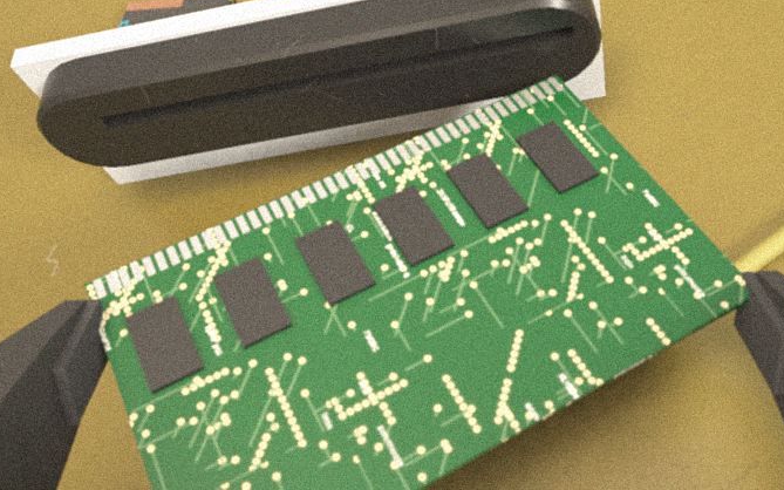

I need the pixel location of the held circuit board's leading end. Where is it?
(340, 172)
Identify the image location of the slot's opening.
(330, 79)
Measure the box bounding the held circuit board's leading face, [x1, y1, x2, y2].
[97, 78, 546, 282]
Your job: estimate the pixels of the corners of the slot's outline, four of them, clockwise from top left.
(100, 117), (572, 26), (573, 40), (110, 128)
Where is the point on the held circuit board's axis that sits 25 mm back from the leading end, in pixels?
(408, 281)
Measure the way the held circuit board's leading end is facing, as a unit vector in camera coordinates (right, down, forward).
[-0.48, -0.65, 0.59]
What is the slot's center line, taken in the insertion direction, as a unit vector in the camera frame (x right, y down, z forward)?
[-0.07, -0.80, 0.60]
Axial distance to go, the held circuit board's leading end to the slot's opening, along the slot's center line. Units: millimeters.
21.7 mm
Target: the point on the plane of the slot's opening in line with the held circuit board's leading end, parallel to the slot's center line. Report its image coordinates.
(339, 77)
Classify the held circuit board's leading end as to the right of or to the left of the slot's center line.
Right
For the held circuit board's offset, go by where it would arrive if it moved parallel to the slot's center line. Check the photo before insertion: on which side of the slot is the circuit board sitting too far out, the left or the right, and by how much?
The right, 1.6 mm
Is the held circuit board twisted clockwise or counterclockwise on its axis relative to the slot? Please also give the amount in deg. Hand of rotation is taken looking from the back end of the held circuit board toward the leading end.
10.6 degrees clockwise
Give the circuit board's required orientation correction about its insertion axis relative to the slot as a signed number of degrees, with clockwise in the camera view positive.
-10.6°
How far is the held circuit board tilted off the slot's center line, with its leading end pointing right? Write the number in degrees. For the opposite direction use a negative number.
-24.3
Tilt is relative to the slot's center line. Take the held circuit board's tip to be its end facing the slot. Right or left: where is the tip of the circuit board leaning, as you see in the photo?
left
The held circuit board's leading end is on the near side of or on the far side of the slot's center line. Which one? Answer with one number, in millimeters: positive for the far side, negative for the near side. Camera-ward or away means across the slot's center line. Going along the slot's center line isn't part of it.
-0.5
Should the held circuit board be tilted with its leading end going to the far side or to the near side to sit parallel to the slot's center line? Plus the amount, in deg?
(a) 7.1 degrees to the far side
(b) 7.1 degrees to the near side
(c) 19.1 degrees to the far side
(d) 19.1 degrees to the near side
b
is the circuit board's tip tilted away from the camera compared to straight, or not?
yes
